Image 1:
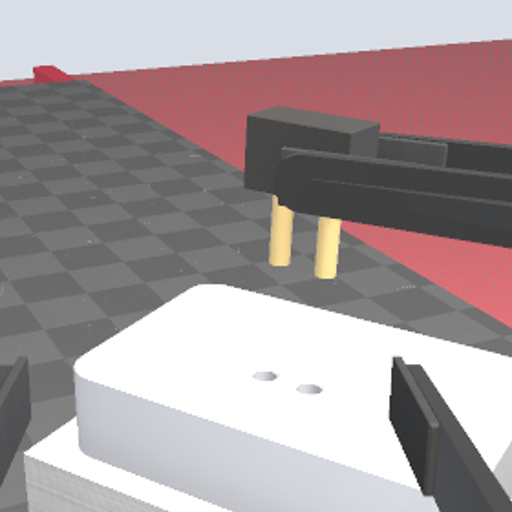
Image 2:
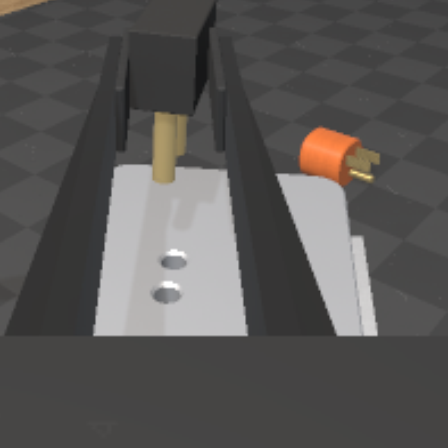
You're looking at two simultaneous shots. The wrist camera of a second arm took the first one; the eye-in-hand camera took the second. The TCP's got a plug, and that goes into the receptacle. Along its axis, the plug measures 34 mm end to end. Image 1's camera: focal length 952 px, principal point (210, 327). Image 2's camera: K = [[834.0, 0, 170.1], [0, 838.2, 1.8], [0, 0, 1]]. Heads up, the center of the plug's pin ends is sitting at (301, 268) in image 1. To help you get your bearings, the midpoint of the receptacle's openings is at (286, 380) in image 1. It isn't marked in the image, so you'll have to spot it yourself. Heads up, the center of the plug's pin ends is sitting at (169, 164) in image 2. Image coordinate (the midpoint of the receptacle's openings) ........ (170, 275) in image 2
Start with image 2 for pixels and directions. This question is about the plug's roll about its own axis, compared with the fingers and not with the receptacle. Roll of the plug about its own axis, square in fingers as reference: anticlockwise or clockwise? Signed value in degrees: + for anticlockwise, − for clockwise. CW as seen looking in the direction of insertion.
-11
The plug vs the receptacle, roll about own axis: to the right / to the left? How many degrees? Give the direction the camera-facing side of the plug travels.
left, 4°
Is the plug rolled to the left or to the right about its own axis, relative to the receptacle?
left
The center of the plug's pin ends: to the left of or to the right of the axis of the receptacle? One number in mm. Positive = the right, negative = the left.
-0.2
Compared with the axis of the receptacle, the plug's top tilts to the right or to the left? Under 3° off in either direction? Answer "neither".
neither
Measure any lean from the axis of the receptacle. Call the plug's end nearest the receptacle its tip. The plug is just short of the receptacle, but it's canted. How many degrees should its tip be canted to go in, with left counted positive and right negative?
-2°
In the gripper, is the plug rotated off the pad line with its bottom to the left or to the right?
left
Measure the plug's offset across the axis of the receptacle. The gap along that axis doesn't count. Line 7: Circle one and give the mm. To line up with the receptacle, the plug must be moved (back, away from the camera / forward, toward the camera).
Back, away from the camera, 2.4 mm
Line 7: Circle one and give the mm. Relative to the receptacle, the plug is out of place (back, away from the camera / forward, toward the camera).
Forward, toward the camera, 2.4 mm
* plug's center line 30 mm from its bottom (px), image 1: (311, 137)
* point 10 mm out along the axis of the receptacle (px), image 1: (288, 343)
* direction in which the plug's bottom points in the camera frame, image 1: [-0.03, 0.91, 0.41]
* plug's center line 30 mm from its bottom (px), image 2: (174, 31)
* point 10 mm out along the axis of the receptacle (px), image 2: (170, 237)
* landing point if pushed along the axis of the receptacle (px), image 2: (169, 282)
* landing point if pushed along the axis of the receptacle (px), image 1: (295, 382)
